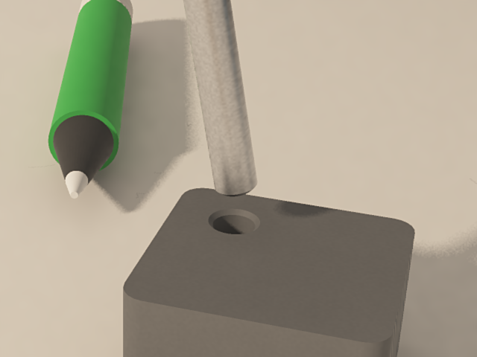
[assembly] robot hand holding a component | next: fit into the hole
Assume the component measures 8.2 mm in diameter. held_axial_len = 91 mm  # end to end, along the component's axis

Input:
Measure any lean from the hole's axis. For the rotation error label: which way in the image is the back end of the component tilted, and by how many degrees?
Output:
Left, 11°
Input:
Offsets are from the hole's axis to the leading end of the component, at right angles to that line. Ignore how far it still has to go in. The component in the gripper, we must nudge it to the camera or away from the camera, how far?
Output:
Away from the camera, 3.2 mm.
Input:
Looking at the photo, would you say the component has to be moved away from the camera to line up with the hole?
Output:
Yes
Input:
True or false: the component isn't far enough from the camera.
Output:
True
